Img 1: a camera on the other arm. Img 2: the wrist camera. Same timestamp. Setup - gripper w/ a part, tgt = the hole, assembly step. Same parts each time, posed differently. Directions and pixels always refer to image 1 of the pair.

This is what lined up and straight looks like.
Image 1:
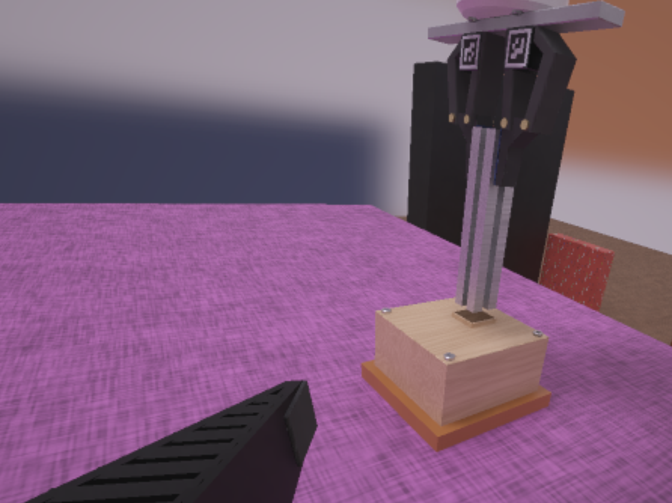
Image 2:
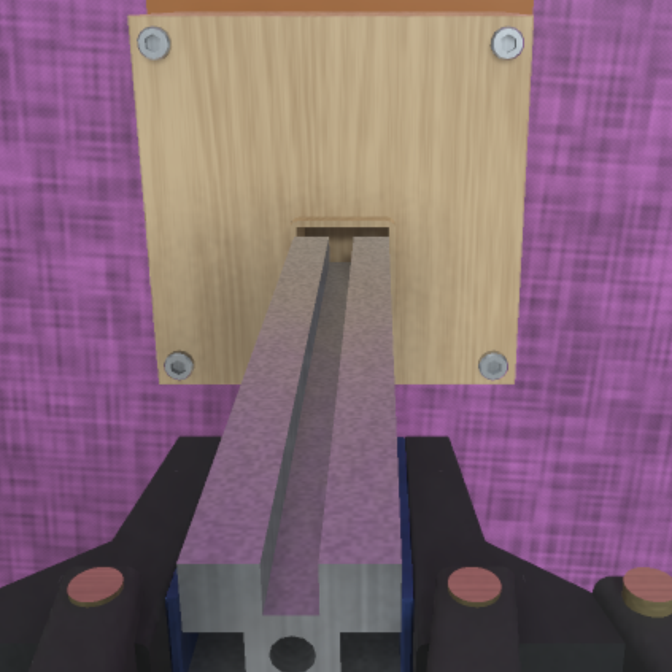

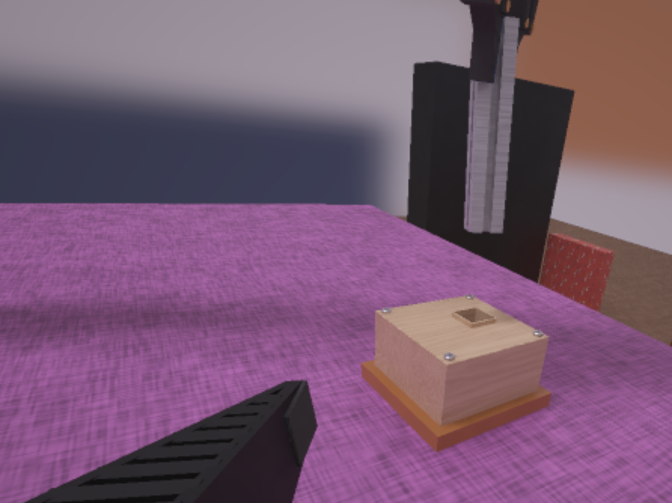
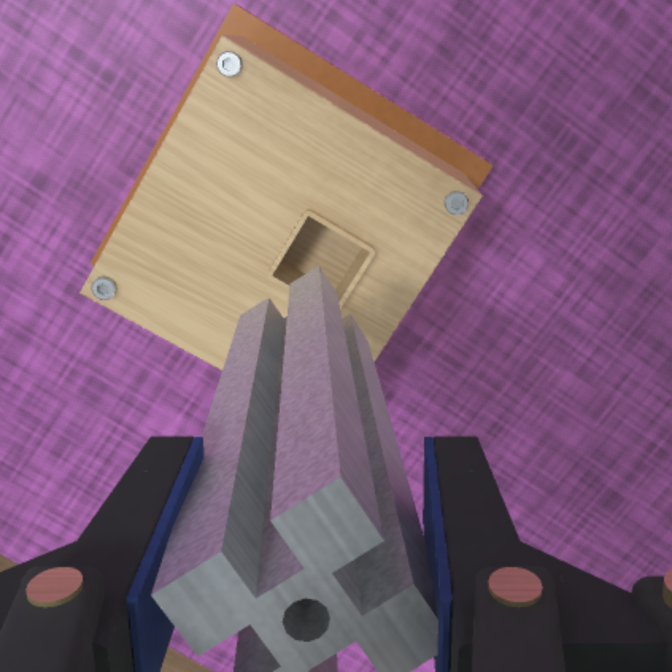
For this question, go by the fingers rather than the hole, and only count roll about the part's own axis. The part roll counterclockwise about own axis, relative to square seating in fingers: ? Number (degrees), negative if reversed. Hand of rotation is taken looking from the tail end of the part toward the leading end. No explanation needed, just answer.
32

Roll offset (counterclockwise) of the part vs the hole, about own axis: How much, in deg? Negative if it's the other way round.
-27

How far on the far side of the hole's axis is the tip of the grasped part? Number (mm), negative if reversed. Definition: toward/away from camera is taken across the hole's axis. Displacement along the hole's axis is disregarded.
-1.1

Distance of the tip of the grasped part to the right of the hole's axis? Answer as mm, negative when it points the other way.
-1.3

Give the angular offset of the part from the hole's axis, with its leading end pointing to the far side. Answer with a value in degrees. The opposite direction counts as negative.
-5

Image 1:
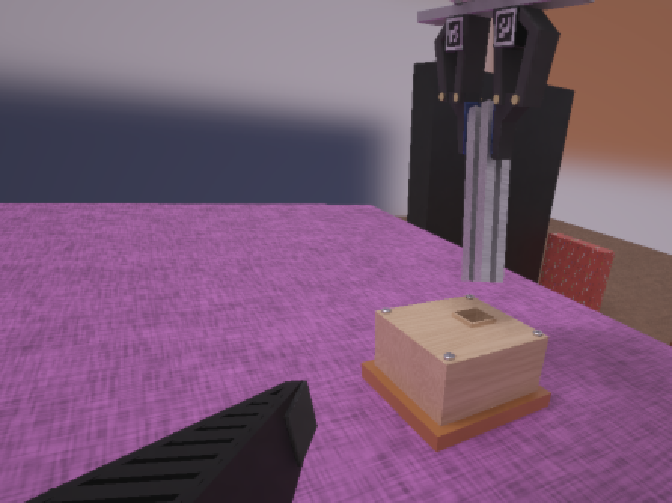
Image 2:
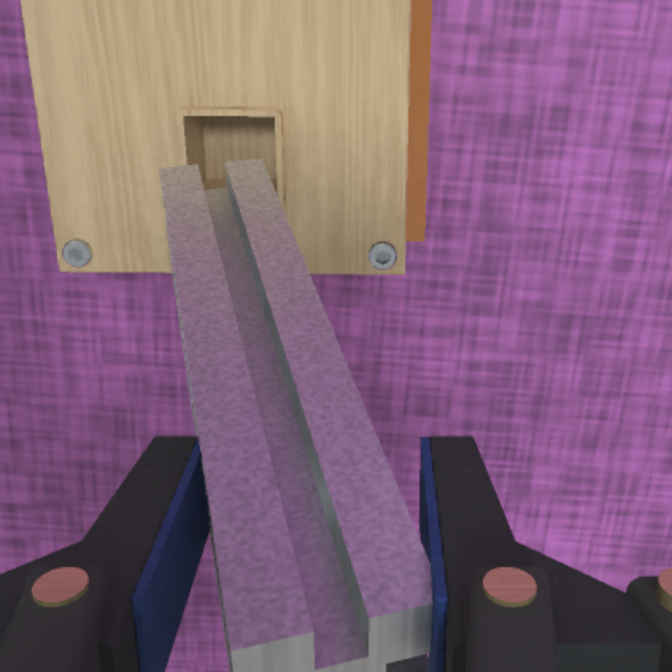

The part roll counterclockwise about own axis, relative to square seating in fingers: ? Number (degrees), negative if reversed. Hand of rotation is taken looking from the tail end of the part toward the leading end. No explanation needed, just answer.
-1

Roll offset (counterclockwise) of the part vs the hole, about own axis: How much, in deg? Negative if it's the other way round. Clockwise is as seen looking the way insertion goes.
0

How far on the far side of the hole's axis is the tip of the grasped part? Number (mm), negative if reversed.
2.7

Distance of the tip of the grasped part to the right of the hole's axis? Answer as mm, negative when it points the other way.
2.5

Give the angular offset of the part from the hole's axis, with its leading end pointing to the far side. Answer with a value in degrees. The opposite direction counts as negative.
-18

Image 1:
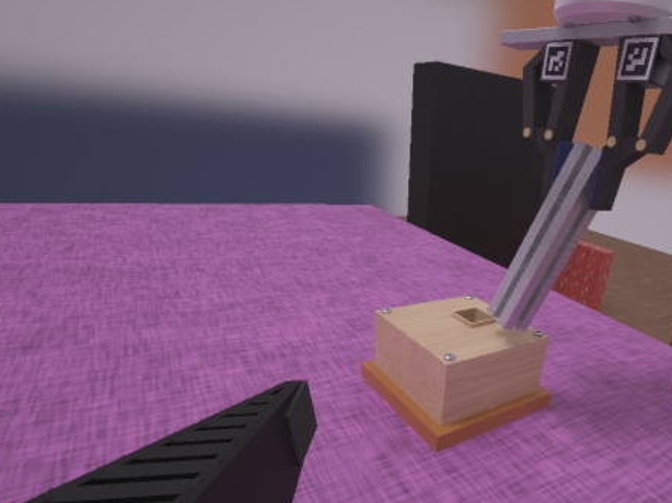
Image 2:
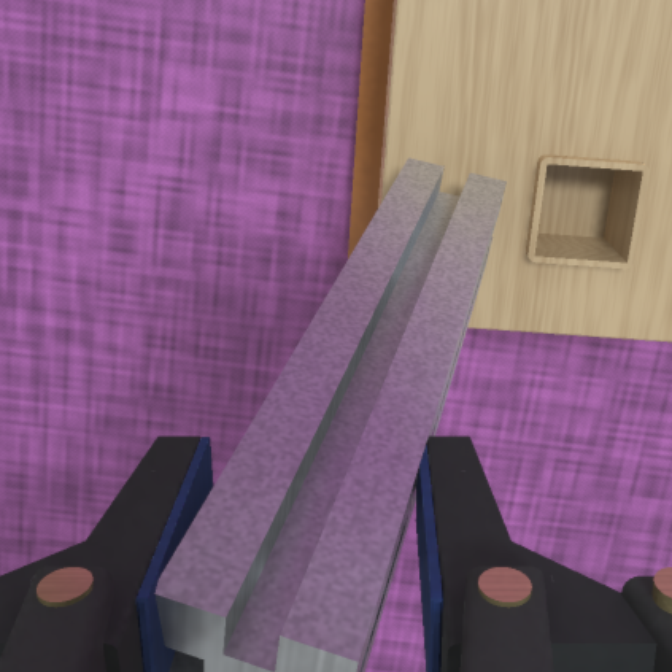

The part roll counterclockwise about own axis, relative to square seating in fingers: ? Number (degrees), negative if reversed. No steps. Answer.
-8

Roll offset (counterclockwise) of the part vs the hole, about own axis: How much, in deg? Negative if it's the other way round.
-6

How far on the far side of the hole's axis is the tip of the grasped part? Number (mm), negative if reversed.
-22.1

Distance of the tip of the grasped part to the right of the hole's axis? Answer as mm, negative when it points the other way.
21.3

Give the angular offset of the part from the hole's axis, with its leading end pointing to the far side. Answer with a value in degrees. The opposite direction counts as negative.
1

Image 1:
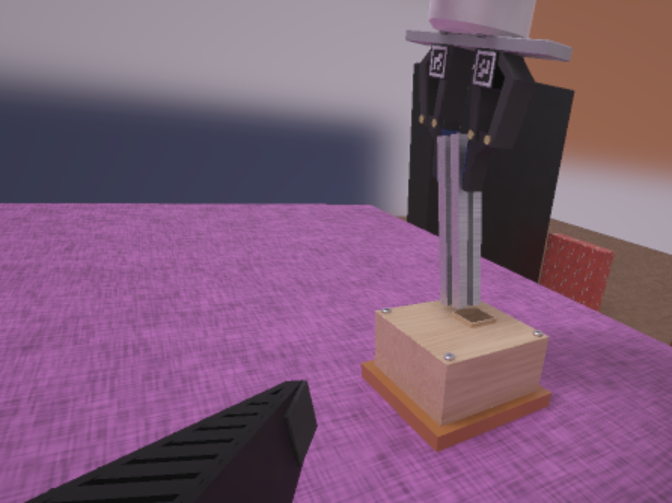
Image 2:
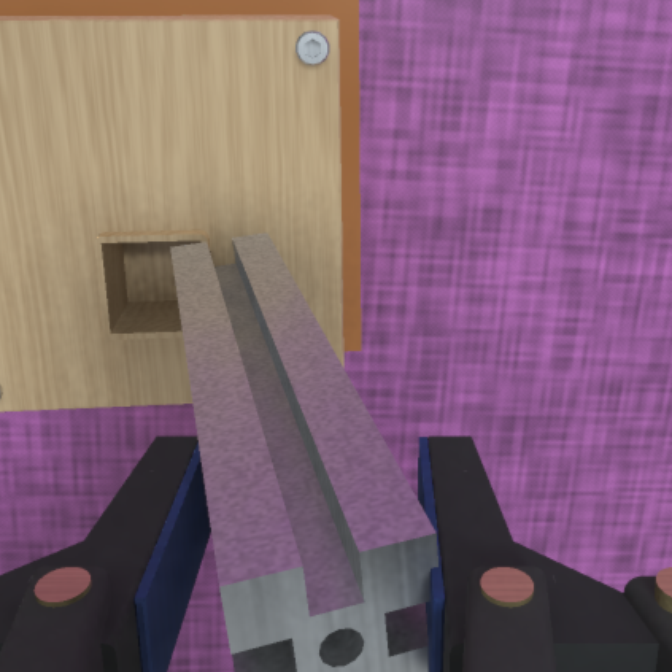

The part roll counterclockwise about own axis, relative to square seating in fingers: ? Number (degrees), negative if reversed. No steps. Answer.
5

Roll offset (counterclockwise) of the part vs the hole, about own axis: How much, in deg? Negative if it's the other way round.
5

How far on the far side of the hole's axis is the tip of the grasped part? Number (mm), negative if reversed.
10.9

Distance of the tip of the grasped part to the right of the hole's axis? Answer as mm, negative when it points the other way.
-10.5

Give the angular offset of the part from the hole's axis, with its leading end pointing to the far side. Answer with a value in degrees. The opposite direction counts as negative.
-8

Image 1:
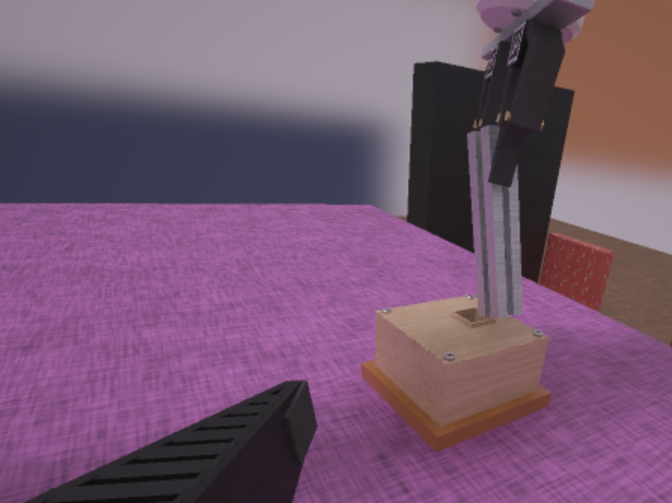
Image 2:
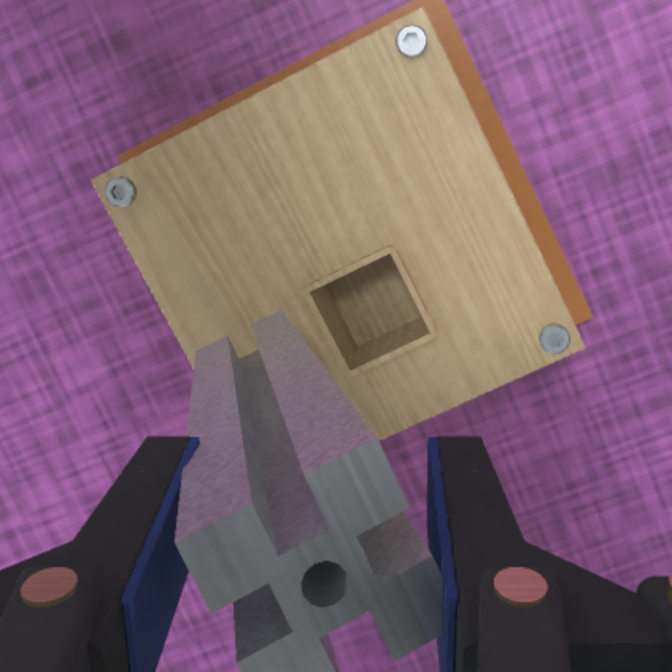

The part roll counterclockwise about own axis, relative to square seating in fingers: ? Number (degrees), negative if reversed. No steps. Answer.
25

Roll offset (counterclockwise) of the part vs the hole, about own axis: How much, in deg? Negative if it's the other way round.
-2

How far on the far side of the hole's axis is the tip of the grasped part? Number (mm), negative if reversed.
-19.1

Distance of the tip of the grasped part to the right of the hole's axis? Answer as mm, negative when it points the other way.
17.1

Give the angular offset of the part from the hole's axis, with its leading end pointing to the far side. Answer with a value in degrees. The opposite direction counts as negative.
-12
